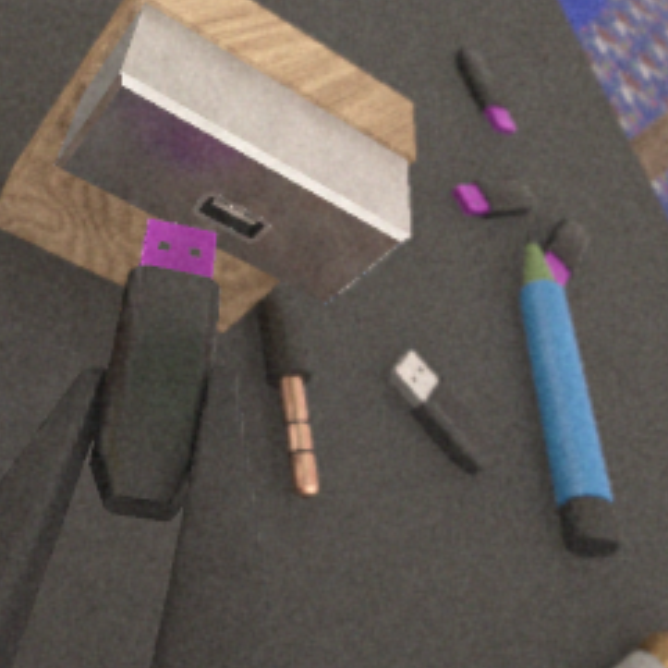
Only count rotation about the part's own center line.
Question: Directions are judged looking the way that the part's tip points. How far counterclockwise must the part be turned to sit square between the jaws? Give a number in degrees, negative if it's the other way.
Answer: 19.9

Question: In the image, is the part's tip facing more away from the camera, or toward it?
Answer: Away
